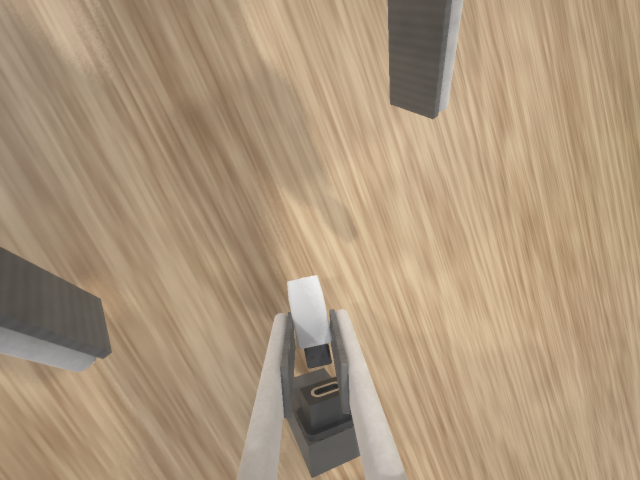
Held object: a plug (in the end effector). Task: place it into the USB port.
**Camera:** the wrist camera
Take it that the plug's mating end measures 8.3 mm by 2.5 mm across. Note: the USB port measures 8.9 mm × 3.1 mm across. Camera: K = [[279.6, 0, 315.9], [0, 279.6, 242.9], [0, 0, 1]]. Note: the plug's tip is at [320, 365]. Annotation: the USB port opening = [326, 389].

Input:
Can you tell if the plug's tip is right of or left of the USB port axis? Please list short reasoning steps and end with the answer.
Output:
Leading end at [320, 365], USB port at [326, 389]
Gap along the axis ≈ 8.2 mm
Pushed straight in, it lands at [322, 388]
Its miss has a component of 4.1 px left
Scale that way ≈ 3.04 px/mm
Offset = 4.1 / 3.04 = 1.3 mm
So: Left

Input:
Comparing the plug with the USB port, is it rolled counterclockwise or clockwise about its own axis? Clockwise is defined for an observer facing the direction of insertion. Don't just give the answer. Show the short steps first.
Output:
Across its leading end, its midline runs from [307, 367] to [332, 362]
Matched to the USB port, that would run from [308, 369] to [331, 361]
So it's rolled about 20° clockwise
So: Clockwise

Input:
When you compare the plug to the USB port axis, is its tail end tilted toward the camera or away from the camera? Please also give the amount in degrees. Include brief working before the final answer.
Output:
If it were straight, the plug would be seen about 61° from end-on
It's seen about 72° from end-on
Its tail end leans 72 - 61 = 11° away from the camera, so its leading end points toward the camera
So: Away, 11°

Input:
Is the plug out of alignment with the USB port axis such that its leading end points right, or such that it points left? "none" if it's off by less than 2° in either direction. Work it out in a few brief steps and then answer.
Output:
Leading end at [320, 365]
20 mm back along its center line: [307, 304]
If it were straight, that would be at [313, 306]
The difference has a component of 6.1 px left
At about 3.07 px/mm, that's 6.1 / 3.07 = 2.0 mm
Its tail end leans asin(2.0 / 20) = 6° that way, so its leading end points right
So: Right
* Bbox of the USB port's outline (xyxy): [313, 383, 339, 395]
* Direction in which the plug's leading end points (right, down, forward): [0.20, 0.98, -0.08]
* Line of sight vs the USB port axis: 57°
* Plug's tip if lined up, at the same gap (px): [324, 365]
